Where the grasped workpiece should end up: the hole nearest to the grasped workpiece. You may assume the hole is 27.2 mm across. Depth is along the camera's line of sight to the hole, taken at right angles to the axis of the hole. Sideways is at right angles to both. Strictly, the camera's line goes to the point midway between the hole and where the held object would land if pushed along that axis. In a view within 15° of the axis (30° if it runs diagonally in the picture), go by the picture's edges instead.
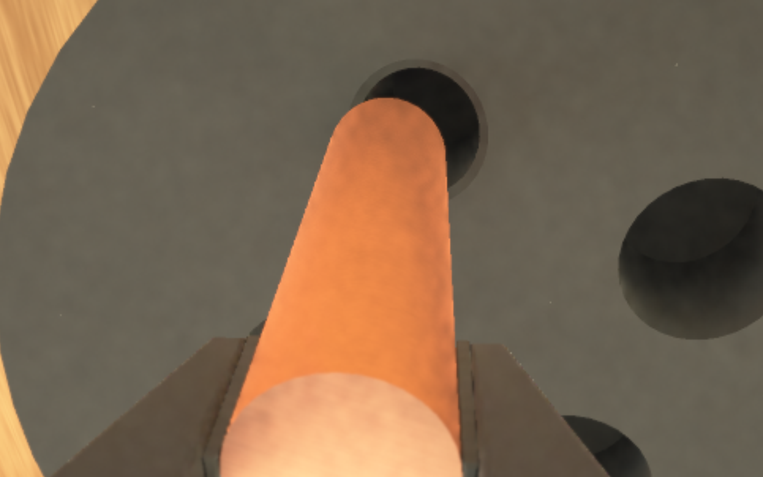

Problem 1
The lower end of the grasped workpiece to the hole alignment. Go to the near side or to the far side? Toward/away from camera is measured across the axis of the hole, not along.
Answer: near side
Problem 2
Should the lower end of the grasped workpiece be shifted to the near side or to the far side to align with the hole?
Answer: near side
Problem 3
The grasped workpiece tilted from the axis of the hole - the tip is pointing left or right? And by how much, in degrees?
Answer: left, 6.7°
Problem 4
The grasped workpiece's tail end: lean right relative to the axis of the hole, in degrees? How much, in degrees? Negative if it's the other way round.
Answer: 6.7
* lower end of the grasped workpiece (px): [387, 159]
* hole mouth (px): [416, 136]
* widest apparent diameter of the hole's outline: 129 px
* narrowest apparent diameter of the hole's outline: 122 px
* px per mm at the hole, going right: 4.7
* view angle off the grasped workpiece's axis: 15.9°
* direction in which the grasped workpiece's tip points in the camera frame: [0.02, -0.56, 0.83]
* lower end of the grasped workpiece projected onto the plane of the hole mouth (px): [396, 144]
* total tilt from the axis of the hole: 7.7°
